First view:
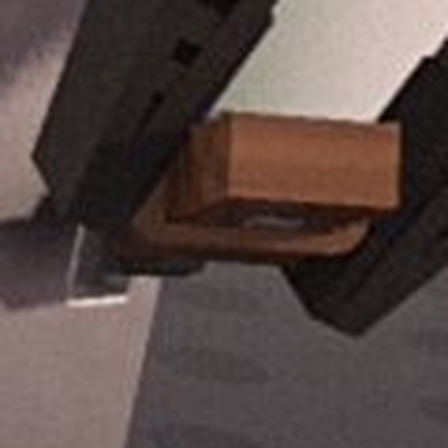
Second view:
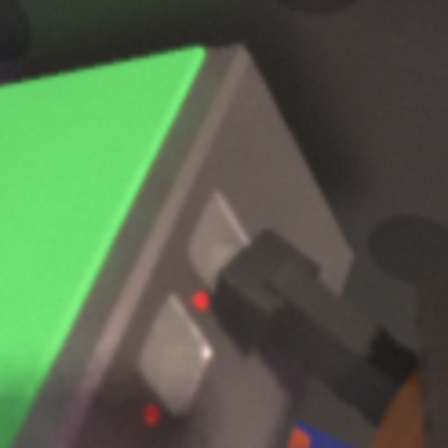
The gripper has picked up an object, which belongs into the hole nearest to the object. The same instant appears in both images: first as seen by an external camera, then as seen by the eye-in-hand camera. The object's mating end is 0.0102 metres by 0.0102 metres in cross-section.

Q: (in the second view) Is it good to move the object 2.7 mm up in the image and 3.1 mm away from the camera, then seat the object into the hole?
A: Not yet. Swing the object's back end 40 deg up in the image and 9 deg towards the camera, pivoting on its tip. Turn it 3 deg counterclockwise, as seen from its back end. Then make that move, and guide it straight in.
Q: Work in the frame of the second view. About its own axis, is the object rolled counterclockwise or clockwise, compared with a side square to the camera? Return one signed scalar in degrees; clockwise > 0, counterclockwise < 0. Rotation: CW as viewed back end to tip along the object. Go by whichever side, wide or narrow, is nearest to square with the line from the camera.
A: 30
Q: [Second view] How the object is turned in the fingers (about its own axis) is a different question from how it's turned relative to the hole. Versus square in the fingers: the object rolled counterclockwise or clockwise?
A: counterclockwise
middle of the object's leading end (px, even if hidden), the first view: (143, 232)
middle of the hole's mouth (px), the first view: (108, 255)
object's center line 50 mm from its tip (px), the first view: (277, 175)
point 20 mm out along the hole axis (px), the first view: (236, 310)
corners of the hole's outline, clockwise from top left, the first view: (85, 211), (149, 208), (130, 297), (66, 302)
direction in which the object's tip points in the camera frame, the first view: [-0.14, 0.03, 0.99]
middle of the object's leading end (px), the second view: (238, 269)
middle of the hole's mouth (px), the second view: (221, 250)
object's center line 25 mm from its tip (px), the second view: (391, 388)
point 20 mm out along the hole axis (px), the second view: (357, 238)
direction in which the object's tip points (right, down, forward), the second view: [-0.76, -0.61, 0.22]
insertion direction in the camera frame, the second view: [-0.86, 0.02, 0.52]
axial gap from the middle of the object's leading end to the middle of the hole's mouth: 4.3 mm
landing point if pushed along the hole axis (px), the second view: (210, 271)
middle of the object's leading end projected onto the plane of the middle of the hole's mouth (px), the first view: (116, 221)
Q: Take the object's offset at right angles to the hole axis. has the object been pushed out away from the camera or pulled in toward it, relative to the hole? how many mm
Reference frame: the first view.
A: pulled in toward the camera, 1.0 mm
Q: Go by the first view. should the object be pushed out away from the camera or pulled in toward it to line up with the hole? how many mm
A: pushed out away from the camera, 1.0 mm
